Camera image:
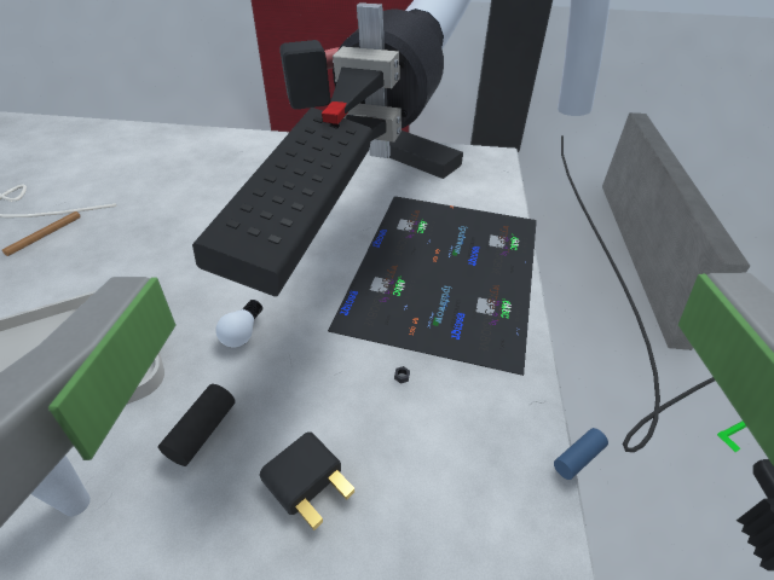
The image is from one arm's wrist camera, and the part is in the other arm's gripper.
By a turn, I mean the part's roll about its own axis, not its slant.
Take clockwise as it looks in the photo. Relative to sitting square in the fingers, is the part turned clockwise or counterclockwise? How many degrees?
14° clockwise
